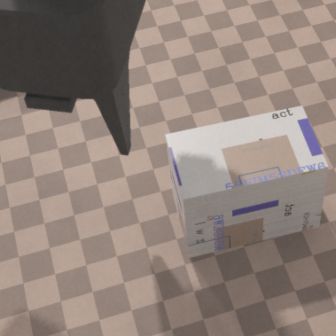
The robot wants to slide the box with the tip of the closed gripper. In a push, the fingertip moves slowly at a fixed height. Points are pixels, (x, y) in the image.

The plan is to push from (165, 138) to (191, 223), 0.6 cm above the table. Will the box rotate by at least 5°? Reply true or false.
true
